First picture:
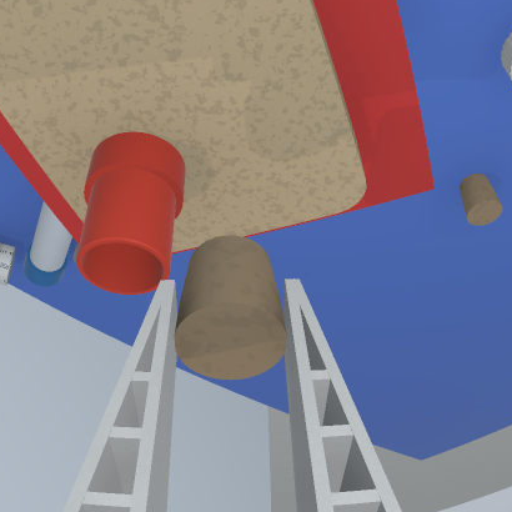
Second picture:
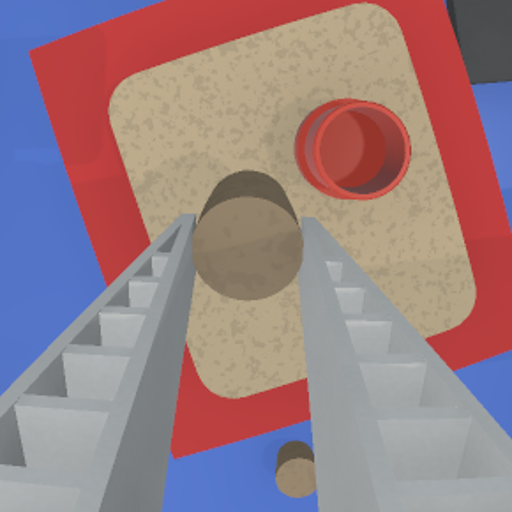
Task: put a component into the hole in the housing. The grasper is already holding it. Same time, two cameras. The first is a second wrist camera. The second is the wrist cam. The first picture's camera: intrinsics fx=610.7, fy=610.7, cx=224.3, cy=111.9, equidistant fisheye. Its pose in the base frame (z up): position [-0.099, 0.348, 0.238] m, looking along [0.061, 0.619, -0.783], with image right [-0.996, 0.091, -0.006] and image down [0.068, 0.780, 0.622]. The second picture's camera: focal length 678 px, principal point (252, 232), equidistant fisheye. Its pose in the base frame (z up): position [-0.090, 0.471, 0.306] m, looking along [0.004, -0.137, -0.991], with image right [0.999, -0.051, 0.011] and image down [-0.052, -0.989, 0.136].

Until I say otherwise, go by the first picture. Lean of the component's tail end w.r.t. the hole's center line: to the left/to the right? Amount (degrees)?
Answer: 1 degree left

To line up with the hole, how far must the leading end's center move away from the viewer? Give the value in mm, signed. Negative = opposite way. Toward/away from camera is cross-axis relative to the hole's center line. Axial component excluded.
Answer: 16.8

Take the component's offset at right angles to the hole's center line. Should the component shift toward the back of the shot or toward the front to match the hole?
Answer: Toward the back

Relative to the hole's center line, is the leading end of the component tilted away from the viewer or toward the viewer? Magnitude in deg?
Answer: 14 degrees away

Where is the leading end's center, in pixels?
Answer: (229, 268)

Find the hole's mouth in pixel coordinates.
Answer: (122, 268)

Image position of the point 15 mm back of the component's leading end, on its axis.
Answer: (230, 315)

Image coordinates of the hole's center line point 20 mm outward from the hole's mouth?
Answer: (113, 337)

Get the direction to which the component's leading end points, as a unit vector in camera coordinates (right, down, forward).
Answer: [0.00, -0.42, 0.91]

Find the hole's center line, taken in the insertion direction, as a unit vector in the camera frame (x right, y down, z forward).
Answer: [0.01, -0.62, 0.78]

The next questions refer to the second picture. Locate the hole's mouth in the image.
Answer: (363, 150)

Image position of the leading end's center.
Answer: (248, 209)

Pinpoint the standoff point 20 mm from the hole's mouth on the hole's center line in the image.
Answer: (379, 152)

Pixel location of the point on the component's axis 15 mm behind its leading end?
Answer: (247, 234)

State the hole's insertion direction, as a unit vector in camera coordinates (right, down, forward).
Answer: [-0.01, -0.14, 0.99]

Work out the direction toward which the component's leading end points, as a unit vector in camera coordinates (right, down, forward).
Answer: [0.00, -0.37, 0.93]

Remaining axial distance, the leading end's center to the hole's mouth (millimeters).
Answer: 9.6 mm

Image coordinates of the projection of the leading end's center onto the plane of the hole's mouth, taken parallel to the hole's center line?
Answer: (248, 204)

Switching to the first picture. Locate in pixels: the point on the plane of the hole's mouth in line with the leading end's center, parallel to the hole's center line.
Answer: (229, 234)

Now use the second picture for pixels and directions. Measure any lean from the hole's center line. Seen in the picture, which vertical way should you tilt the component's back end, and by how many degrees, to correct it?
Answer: Up, 14°

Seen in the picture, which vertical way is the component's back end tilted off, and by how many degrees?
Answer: Down, 14°
